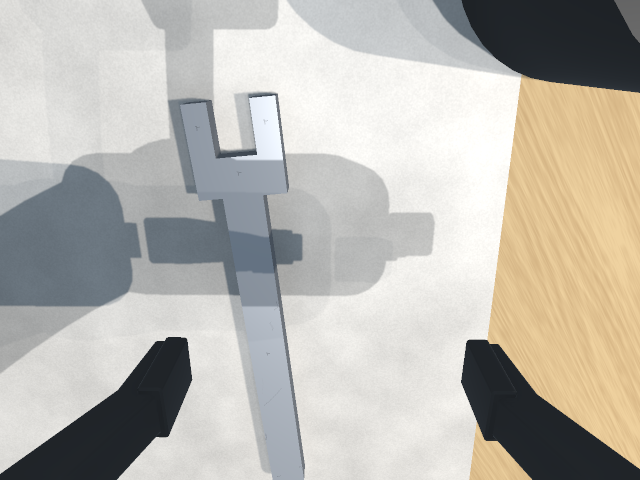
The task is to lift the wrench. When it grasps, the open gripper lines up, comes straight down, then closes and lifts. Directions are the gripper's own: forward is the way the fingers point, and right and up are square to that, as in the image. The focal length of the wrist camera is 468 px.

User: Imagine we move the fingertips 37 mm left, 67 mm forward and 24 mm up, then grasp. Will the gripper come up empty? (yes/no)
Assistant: no

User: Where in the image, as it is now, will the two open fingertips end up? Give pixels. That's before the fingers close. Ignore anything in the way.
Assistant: [135, 196] and [324, 197]

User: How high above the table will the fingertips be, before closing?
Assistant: 5 mm

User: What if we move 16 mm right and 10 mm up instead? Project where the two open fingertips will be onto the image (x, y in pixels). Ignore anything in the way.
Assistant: [251, 327] and [533, 329]

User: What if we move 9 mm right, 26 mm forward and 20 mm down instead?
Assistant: [245, 361] and [463, 363]
